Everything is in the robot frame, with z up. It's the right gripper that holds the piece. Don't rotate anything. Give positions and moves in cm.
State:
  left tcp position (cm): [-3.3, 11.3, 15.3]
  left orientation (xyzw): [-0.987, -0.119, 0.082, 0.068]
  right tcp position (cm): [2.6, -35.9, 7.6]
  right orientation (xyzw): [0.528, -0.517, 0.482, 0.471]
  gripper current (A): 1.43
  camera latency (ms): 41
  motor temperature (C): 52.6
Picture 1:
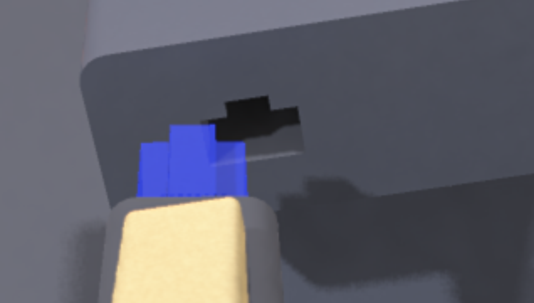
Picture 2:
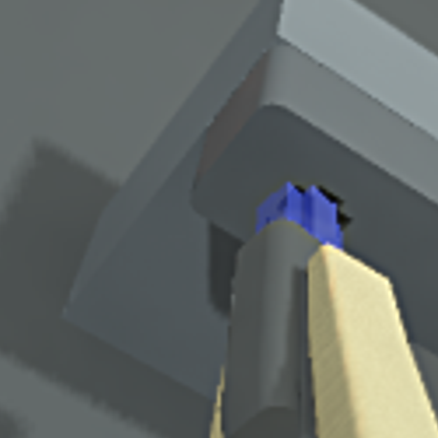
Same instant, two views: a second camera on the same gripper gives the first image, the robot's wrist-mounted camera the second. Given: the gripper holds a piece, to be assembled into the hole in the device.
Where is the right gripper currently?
[2.6, -35.9, 7.6]
